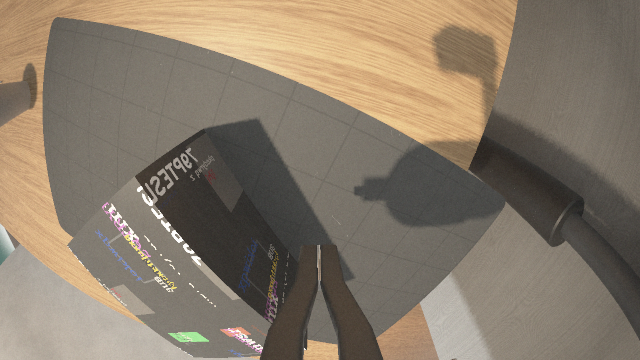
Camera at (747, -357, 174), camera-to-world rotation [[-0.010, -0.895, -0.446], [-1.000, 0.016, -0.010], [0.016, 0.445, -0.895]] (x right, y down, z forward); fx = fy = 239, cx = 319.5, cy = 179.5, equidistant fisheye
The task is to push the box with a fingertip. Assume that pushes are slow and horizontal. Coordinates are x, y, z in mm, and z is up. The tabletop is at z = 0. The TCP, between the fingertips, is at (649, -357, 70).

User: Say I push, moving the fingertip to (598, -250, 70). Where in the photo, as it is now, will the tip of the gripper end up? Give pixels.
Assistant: (187, 290)

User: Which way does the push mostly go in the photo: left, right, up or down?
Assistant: left

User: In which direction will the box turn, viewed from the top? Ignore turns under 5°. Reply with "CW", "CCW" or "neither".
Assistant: neither

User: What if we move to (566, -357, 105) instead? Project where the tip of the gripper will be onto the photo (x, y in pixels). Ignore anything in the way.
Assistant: (320, 358)

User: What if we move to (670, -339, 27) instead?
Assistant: (291, 185)

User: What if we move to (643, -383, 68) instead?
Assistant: (361, 254)

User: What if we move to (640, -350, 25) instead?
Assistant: (308, 219)
